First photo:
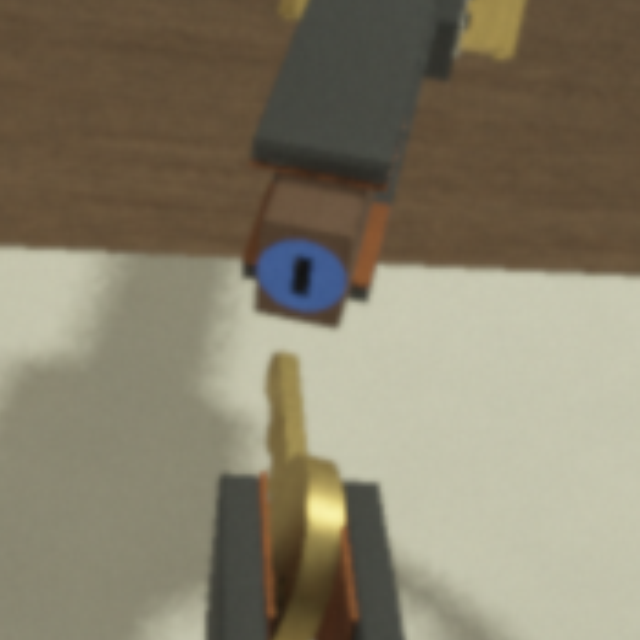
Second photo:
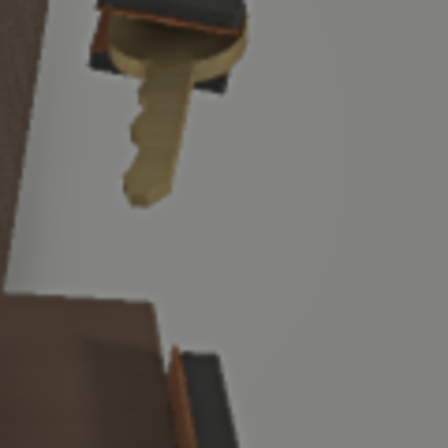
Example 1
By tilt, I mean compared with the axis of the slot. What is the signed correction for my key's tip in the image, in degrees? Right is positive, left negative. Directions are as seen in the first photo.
11°
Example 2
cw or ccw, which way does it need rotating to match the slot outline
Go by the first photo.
ccw
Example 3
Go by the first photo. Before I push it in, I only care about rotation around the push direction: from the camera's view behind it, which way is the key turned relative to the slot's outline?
Clockwise
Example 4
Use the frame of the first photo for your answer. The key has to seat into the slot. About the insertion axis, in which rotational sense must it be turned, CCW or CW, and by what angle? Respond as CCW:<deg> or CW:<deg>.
CCW:12
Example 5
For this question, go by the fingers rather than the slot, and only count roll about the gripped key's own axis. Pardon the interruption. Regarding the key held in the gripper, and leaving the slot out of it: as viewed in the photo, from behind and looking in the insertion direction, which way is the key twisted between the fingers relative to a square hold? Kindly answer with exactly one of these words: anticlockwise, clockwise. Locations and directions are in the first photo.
clockwise
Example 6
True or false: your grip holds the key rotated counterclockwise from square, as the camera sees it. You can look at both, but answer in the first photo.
False
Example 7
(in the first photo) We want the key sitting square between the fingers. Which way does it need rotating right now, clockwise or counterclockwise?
It needs rotating counterclockwise, by 12°.
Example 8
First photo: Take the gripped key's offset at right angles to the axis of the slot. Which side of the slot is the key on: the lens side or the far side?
the lens side
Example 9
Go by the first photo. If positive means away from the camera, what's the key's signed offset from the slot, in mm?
-11 mm
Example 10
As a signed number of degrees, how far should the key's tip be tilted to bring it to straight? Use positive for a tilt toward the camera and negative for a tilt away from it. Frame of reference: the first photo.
+14°
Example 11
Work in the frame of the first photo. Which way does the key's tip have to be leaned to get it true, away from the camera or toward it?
Toward
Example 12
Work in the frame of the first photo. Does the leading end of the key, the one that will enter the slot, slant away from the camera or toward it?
away
